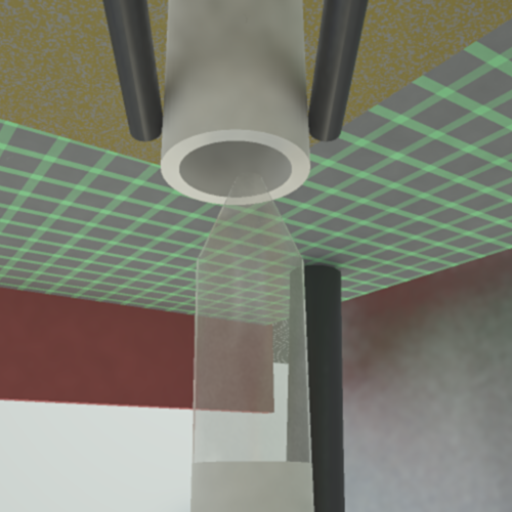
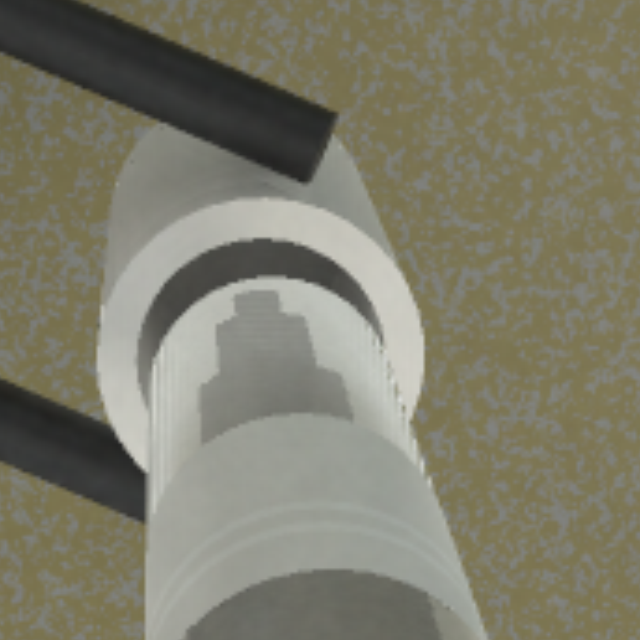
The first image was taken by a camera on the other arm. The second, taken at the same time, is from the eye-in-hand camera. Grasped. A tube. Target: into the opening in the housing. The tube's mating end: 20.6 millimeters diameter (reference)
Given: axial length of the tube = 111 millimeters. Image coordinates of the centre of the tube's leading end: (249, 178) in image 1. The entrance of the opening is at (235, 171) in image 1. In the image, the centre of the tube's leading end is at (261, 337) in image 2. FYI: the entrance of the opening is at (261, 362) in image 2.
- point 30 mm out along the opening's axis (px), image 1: (235, 311)
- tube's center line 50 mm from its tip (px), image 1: (251, 432)
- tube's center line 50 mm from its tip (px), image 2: (293, 531)
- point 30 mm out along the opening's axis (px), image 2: (278, 467)
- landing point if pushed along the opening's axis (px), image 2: (260, 331)
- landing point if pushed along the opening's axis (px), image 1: (249, 168)
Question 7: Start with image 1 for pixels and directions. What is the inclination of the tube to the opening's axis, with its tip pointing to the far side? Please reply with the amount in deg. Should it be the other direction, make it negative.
0
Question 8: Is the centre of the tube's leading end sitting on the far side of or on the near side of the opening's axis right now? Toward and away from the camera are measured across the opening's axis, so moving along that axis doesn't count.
near side
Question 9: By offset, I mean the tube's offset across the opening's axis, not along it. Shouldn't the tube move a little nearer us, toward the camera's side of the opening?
No
